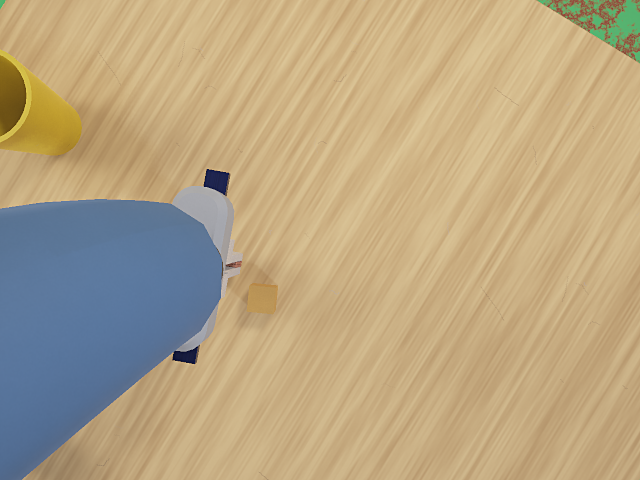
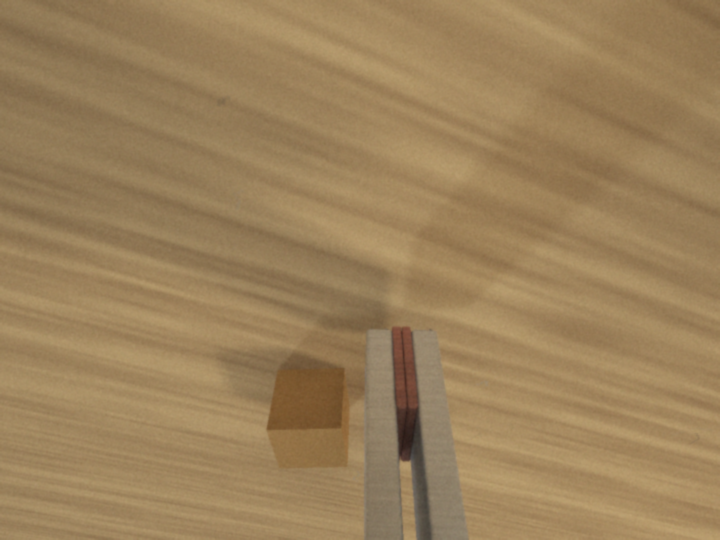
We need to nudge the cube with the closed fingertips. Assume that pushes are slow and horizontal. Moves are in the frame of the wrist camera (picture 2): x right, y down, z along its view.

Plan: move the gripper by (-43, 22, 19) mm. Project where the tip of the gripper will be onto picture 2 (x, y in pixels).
(254, 415)

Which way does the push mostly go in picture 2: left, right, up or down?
left

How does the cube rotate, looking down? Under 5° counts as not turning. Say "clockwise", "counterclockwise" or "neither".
counterclockwise
